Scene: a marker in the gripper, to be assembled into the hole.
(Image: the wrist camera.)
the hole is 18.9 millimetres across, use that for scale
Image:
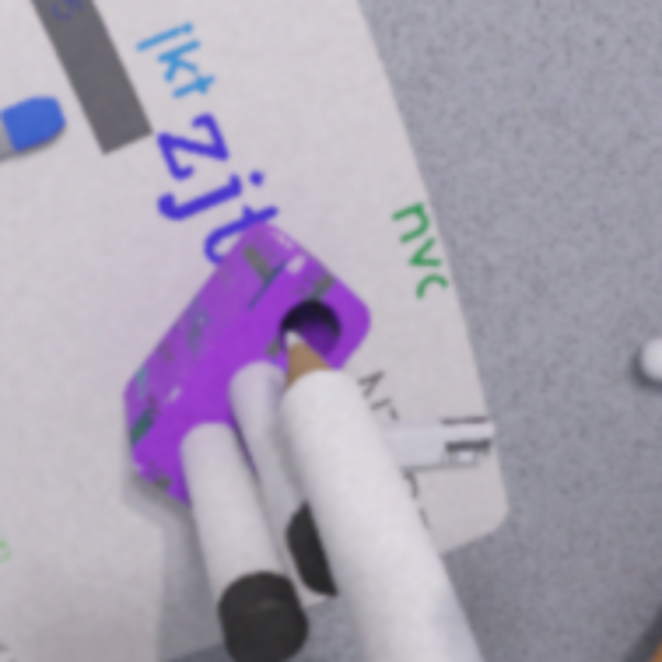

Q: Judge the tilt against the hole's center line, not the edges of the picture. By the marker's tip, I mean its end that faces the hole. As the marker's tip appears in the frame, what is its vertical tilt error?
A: Tip tilted up
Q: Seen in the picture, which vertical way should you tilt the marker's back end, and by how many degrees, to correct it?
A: Up, 11°
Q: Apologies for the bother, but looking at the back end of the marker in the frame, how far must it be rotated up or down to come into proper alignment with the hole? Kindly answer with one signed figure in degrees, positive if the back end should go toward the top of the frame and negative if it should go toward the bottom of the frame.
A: +11°
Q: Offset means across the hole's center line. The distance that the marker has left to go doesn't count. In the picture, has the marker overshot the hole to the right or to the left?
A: It has overshot to the left.
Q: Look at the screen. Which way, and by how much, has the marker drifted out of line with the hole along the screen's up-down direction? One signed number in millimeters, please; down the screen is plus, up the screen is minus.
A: -10.8 mm
